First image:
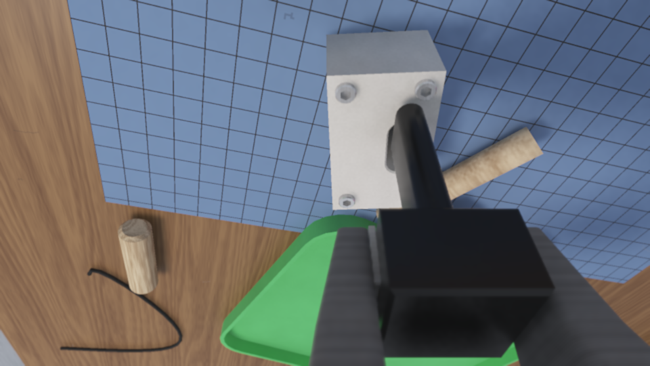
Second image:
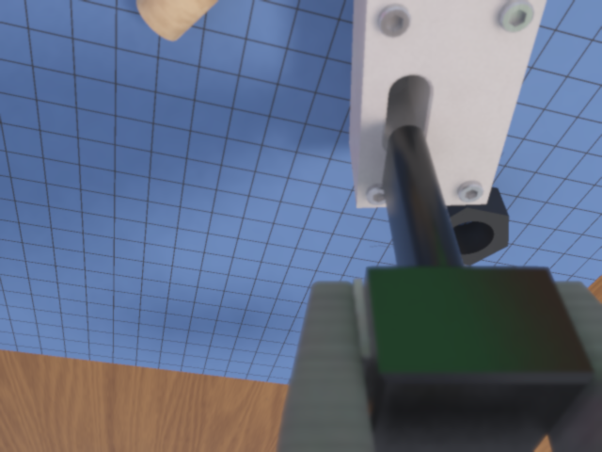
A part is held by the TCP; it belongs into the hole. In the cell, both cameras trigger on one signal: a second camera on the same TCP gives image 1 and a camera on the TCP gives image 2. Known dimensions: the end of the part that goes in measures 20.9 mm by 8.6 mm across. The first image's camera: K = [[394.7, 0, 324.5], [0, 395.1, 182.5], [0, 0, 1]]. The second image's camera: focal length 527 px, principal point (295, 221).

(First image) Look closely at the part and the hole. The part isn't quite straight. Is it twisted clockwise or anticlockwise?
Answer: clockwise
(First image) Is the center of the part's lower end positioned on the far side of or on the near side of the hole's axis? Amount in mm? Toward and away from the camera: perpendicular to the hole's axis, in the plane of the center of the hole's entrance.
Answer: 9.6 mm to the near side
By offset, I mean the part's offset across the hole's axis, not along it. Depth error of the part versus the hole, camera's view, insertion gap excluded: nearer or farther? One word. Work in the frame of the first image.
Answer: nearer
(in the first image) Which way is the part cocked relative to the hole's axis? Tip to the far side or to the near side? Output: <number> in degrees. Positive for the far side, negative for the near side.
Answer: -1.0
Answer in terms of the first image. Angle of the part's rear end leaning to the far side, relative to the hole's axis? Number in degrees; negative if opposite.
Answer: 1.0
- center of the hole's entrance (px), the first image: (401, 149)
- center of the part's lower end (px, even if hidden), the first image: (406, 129)
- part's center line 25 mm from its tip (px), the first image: (419, 184)
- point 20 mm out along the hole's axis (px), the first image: (410, 190)
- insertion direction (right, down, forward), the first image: [0.00, -0.69, 0.72]
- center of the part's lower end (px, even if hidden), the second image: (402, 158)
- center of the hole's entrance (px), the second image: (406, 118)
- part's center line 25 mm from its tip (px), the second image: (419, 232)
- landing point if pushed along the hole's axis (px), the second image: (400, 152)
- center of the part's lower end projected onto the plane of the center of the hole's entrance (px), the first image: (405, 124)
